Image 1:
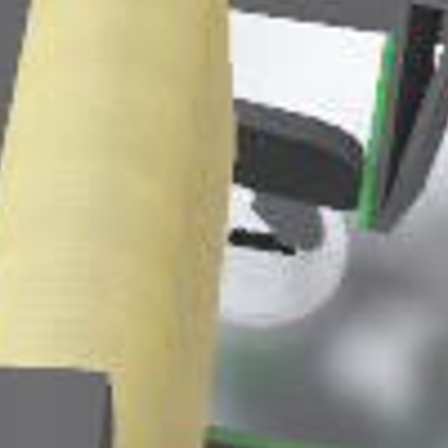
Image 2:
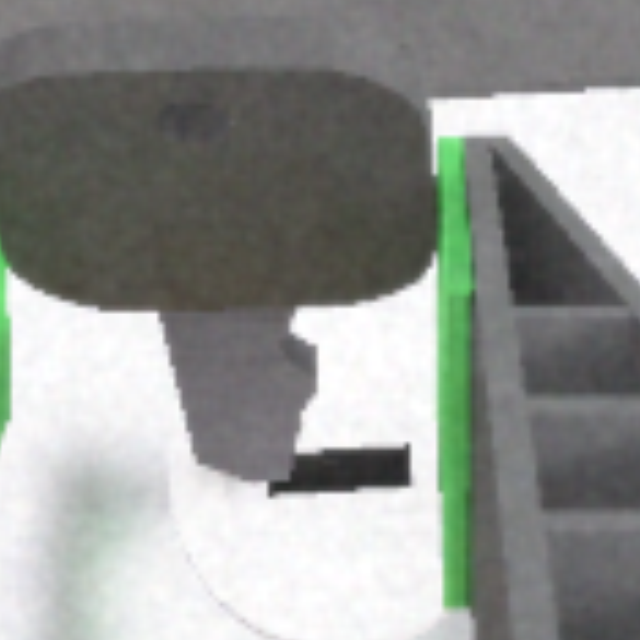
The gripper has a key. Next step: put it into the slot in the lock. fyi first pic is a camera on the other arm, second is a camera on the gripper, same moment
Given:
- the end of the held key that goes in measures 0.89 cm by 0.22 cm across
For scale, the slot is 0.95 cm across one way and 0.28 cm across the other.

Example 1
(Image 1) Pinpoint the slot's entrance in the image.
[263, 241]

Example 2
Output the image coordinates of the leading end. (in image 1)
[294, 240]

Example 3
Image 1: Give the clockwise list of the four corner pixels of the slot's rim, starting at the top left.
[231, 227], [300, 238], [294, 256], [226, 244]

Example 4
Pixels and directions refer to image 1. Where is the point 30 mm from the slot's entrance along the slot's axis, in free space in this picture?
[238, 116]

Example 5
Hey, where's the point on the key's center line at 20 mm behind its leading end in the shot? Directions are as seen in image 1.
[278, 191]

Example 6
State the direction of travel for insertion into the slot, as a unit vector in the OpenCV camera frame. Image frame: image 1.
[0.04, 0.52, 0.85]

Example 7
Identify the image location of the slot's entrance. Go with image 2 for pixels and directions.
[338, 470]

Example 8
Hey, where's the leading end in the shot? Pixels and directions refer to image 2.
[269, 466]

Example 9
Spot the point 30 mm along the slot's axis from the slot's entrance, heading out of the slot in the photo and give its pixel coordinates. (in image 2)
[333, 346]

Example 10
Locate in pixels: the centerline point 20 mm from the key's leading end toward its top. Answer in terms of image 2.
[238, 313]

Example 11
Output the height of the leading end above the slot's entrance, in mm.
2

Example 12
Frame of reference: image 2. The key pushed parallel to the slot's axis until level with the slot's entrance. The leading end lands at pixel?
[270, 473]

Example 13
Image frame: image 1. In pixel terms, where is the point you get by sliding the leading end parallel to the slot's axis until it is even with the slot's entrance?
[295, 247]

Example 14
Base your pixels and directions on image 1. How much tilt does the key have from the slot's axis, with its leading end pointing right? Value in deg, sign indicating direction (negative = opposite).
2.6

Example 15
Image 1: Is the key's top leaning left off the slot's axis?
Yes

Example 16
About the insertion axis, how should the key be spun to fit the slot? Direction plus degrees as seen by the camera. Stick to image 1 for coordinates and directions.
CCW 3.9°

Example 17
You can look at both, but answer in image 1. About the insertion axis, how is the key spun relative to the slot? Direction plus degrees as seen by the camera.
CW 3.9°

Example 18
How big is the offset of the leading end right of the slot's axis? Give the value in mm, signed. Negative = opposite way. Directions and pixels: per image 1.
4

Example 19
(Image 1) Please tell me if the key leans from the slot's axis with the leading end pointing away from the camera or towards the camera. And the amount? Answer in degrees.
13.3° away

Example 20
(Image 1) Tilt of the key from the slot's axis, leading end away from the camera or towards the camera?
Away

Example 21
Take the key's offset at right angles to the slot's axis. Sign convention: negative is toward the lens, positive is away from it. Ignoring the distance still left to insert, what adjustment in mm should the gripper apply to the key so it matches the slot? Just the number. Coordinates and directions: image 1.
2

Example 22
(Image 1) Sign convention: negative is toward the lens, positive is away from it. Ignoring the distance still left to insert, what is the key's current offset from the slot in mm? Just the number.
-2

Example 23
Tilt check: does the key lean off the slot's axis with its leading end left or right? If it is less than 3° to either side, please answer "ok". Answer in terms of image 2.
Right

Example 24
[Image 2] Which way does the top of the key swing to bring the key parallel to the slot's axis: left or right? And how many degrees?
3.7° right
